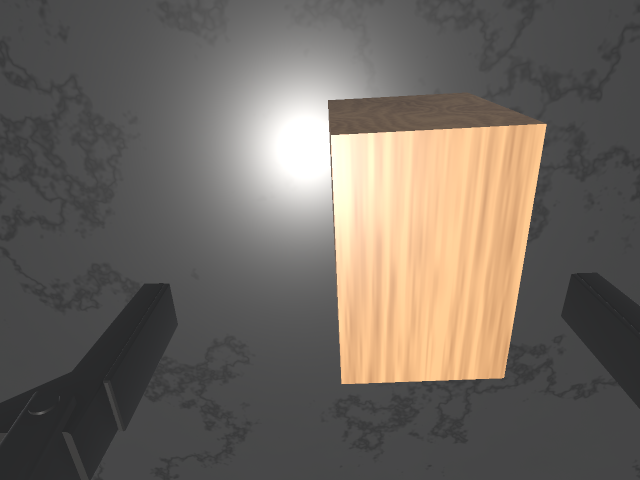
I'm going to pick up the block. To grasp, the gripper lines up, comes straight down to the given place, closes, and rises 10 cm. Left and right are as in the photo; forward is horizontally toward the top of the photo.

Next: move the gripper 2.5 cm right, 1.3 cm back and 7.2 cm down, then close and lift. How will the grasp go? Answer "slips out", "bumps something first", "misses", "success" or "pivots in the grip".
success

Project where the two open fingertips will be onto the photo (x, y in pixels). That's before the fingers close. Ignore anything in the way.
(289, 234) and (531, 228)

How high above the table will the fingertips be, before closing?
4.2 cm

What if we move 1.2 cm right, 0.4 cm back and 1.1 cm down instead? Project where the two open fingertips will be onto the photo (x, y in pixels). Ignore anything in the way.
(229, 295) and (584, 286)

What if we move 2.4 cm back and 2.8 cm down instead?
(208, 316) and (505, 309)

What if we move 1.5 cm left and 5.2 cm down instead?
(176, 225) and (452, 218)

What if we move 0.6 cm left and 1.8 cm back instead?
(160, 357) and (526, 349)

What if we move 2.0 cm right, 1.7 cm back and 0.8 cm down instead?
(257, 337) and (606, 329)

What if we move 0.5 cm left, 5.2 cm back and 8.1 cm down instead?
(231, 300) and (442, 295)
